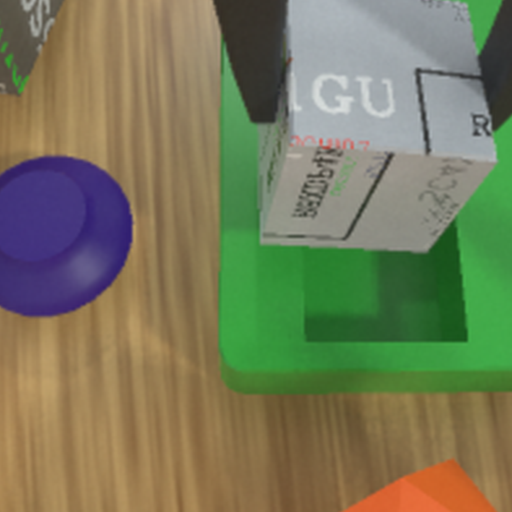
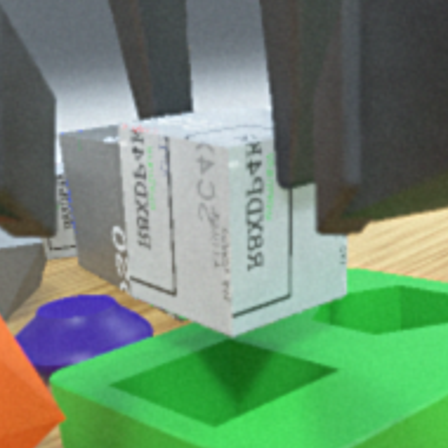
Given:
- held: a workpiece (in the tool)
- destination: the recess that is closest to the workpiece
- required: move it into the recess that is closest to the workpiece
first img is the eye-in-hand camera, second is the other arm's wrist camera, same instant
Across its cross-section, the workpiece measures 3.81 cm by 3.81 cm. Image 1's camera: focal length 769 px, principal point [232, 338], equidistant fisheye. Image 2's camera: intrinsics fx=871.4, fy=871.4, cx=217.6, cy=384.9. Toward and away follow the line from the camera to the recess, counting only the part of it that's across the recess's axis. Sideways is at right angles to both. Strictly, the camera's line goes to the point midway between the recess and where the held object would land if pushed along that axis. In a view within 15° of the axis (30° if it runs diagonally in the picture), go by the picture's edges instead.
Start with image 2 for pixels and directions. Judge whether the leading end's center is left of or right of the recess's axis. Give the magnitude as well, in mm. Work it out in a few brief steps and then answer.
Leading end at [237, 297], recess at [222, 377]
Gap along the axis ≈ 13.3 mm
Pushed straight in, it lands at [242, 347]
Its miss has a component of 22.4 px right
Scale that way ≈ 4.06 px/mm
Offset = 22.4 / 4.06 = 5.5 mm
Answer: Right, 5.5 mm
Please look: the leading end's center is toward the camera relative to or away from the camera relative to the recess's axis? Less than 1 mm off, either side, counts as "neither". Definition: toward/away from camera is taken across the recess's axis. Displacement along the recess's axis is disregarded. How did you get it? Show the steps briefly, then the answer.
Image 2: leading end at [237, 297], recess at [222, 377]
Image 1: leading end at [339, 173], recess at [383, 263]
Let g be the gap along the axis, d the offset away from image 2's camera, and s the offset to the right in image 2
s ≈ 5.5 mm
In image 2 it looks 19.5 mm out along the axis: 0.93 g + 0.37 d - 0.01 s = 19.5
In image 1 it looks -18.1 mm across the axis (right is positive): -0.98 d + 0.22 s = -18.1
Solving: g = 13.2 mm, d = 19.7 mm
Answer: Away
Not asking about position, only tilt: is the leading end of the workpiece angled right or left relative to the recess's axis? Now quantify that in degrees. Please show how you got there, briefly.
Leading end at [237, 297]
30 mm back along its center line: [235, 177]
If it were straight, that would be at [226, 176]
The difference has a component of 8.7 px right
At about 4.22 px/mm, that's 8.7 / 4.22 = 2.1 mm
Its back end leans asin(2.1 / 30) = 4° that way, so its leading end points left
Answer: Left, 4 deg
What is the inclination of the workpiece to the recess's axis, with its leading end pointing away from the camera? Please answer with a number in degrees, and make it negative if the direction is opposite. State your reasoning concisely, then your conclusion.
If it were straight, the workpiece would be seen about 74° from end-on
It's seen about 70° from end-on
Its back end leans 74 - 70 = 4° toward the camera, so its leading end points away from the camera
Answer: 4
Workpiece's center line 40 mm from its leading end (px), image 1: [384, 71]
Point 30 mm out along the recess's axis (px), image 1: [409, 208]
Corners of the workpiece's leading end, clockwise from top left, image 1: [259, 103], [407, 114], [422, 250], [262, 242]
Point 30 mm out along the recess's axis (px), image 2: [209, 253]
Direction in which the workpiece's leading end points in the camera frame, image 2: [0.03, 0.90, 0.43]
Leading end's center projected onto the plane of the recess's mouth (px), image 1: [332, 199]
